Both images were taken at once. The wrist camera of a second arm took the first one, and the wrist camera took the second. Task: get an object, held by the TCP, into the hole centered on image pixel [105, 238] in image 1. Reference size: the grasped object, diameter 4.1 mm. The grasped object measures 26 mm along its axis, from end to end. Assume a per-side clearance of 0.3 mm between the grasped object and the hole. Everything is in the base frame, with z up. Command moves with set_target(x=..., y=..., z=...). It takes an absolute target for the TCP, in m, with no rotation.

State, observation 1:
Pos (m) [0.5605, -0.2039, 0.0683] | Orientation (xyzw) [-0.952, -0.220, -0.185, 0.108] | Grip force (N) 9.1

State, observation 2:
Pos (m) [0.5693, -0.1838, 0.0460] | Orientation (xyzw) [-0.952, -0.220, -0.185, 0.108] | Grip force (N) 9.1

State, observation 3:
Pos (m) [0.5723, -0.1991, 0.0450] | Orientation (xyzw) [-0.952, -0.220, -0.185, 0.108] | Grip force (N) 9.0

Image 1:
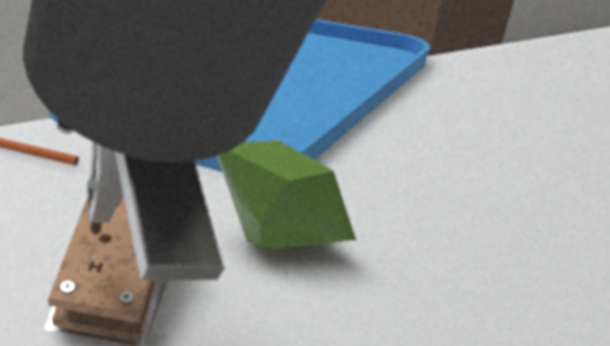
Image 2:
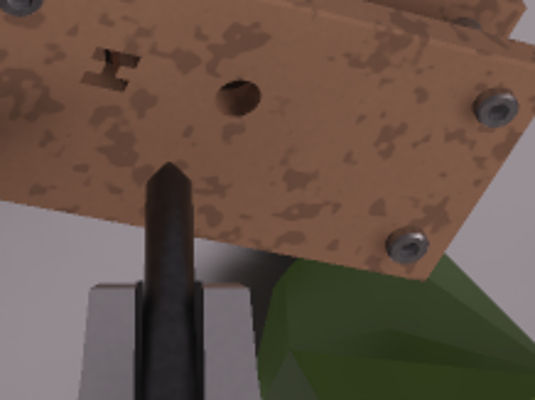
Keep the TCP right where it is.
set_target(x=0.5723, y=-0.1991, z=0.0450)
